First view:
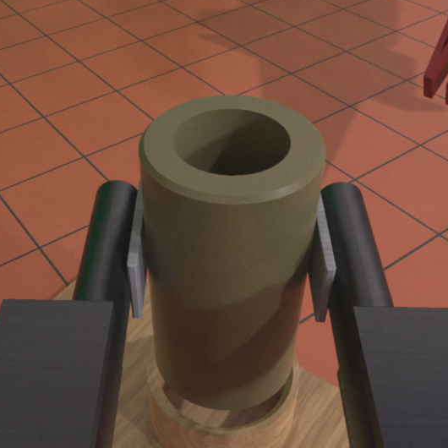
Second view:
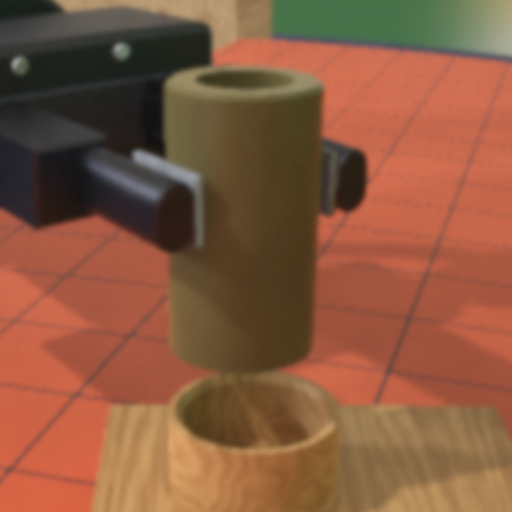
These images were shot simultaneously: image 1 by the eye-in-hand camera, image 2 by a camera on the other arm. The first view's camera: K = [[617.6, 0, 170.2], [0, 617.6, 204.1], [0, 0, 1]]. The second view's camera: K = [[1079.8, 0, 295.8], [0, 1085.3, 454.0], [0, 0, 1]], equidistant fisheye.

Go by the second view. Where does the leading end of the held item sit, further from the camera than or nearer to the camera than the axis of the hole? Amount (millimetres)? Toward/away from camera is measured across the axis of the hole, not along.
further, 5.1 mm
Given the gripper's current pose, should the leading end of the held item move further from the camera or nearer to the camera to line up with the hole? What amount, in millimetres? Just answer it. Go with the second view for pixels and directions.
nearer, 5.1 mm
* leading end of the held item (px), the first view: [223, 348]
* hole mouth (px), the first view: [222, 366]
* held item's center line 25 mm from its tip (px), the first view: [225, 285]
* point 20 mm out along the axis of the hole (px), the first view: [224, 322]
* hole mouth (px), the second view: [254, 408]
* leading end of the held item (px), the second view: [241, 341]
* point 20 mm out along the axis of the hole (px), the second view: [255, 338]
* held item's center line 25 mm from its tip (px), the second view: [242, 249]
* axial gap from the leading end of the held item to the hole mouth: 16.8 mm
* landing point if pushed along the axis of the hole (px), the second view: [240, 399]
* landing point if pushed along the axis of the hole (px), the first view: [222, 384]
